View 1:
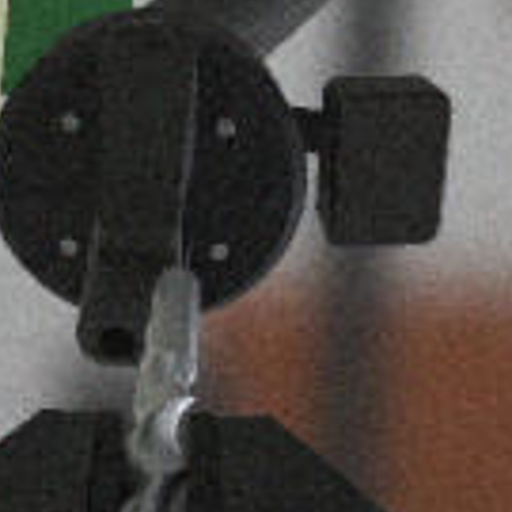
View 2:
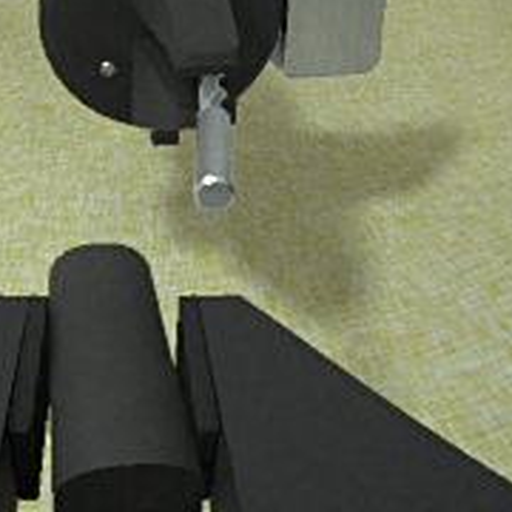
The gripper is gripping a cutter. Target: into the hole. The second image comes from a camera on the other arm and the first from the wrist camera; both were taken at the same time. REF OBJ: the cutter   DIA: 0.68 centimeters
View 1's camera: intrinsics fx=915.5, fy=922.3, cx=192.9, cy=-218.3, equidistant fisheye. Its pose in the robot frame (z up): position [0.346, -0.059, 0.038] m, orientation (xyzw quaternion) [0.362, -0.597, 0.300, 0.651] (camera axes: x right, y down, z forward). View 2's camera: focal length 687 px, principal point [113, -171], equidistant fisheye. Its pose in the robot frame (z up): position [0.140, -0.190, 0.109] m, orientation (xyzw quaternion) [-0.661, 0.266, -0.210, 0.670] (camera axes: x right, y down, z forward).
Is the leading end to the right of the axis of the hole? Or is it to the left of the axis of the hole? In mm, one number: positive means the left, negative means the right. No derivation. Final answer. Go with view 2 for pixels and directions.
-21.2
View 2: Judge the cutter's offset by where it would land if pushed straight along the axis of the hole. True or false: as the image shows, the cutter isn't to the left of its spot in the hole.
True
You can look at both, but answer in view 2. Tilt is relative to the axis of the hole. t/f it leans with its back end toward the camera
false
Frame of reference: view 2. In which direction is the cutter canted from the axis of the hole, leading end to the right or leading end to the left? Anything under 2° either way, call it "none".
Left
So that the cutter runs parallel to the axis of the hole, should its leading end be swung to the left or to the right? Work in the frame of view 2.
Right
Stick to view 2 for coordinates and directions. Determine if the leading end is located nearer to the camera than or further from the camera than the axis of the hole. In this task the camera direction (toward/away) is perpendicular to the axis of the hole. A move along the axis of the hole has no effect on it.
Nearer
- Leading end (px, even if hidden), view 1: [177, 286]
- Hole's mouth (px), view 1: [117, 343]
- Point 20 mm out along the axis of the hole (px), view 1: [110, 411]
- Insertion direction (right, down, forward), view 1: [-0.02, 0.00, 1.00]
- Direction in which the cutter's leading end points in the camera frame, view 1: [0.02, 0.22, 0.97]
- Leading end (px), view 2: [214, 196]
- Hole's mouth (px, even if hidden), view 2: [97, 293]
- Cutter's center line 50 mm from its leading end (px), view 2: [213, 95]
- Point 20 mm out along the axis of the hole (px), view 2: [90, 225]
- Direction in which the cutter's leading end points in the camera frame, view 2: [-0.13, -0.04, -0.99]
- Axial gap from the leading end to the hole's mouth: 11.3 mm
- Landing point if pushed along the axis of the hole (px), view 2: [231, 232]
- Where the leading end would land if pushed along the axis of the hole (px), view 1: [177, 252]
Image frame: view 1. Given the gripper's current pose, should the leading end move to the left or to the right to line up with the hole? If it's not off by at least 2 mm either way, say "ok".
Left
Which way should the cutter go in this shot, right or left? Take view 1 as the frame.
It should go left.
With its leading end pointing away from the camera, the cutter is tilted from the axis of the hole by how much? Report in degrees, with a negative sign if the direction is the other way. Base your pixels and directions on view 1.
+12
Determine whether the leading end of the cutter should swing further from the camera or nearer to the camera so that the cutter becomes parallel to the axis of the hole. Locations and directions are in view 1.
Nearer
